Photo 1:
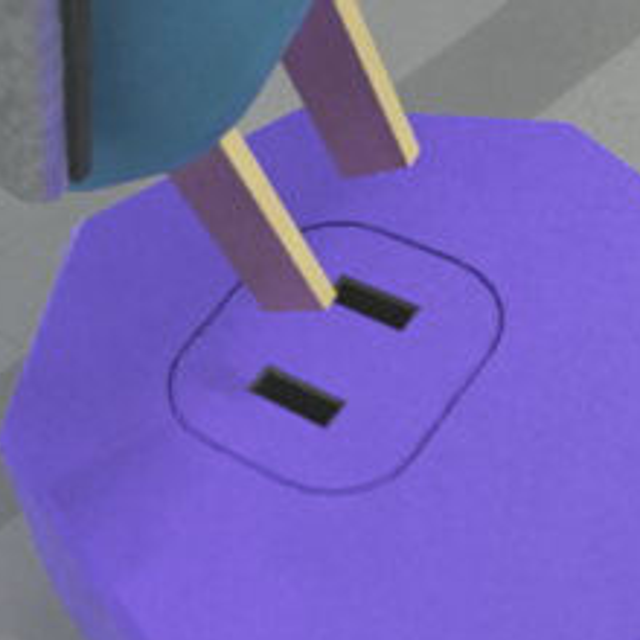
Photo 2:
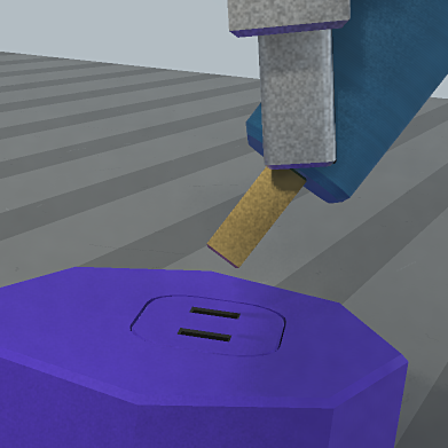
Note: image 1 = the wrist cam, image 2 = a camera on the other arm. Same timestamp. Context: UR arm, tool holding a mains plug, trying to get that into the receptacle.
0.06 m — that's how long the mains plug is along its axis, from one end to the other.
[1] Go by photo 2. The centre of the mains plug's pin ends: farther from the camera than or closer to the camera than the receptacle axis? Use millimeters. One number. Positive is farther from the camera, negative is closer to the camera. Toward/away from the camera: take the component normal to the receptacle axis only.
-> 0.5

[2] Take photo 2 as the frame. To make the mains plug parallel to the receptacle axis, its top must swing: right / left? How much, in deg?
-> Left, 31.1°

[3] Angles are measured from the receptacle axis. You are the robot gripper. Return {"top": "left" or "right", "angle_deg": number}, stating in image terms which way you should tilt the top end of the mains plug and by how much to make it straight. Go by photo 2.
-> {"top": "left", "angle_deg": 31.1}

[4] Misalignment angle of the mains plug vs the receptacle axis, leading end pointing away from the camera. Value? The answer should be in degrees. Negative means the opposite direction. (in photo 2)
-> -12.1

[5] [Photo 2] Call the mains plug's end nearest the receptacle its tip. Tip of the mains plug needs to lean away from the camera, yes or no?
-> Yes

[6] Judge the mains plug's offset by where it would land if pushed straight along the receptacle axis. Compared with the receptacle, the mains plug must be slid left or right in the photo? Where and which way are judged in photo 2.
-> Left

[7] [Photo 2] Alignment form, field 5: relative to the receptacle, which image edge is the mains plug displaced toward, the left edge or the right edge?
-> Right edge

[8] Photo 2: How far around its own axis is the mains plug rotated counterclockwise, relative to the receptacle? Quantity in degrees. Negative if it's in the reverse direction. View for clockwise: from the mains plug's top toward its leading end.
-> 0.4

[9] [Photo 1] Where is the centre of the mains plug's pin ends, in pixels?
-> [341, 237]

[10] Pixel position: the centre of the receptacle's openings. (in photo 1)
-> [334, 348]

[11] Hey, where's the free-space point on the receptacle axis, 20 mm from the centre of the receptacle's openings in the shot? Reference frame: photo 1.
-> [375, 124]

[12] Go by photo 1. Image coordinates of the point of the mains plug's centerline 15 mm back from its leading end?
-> [241, 60]

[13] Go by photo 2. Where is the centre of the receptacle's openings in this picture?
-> [209, 323]

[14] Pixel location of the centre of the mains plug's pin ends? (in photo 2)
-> [222, 257]

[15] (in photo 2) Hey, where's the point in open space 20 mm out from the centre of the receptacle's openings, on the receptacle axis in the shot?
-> [223, 205]

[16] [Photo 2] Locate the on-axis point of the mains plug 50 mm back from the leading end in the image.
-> [421, 1]

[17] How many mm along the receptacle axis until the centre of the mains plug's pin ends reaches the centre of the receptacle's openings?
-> 11.4 mm

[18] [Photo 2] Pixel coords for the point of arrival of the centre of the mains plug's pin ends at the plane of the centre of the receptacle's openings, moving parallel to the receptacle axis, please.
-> [215, 323]

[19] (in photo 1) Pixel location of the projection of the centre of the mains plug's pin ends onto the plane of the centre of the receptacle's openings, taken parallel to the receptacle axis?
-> [323, 348]

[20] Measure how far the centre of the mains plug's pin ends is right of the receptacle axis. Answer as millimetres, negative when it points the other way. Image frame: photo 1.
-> -1.0

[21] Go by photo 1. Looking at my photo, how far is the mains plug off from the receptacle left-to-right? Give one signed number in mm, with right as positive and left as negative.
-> -1.0 mm
